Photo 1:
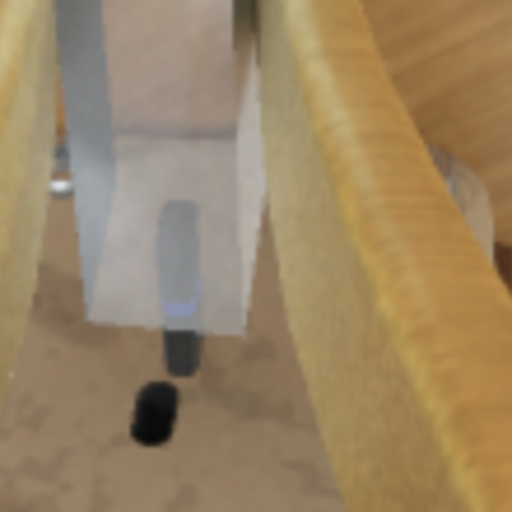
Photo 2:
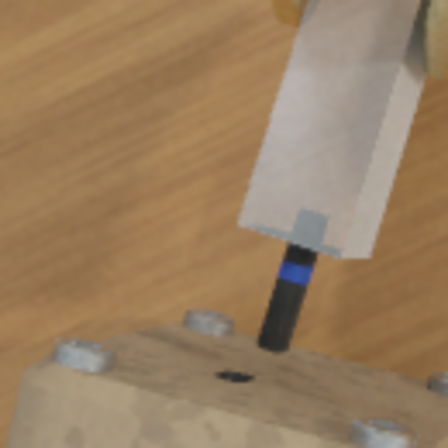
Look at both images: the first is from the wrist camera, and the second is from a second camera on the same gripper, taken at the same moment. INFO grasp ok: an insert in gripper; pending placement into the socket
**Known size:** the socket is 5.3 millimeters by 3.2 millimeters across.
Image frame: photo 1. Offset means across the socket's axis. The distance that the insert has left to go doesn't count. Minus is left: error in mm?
3 mm
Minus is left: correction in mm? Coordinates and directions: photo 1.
-3 mm
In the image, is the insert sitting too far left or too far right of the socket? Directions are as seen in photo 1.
Right
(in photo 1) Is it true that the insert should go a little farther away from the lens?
No
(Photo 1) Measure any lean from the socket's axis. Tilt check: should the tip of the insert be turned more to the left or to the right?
right
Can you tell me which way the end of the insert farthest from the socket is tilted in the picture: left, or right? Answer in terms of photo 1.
Right
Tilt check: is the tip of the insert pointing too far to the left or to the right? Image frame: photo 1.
left
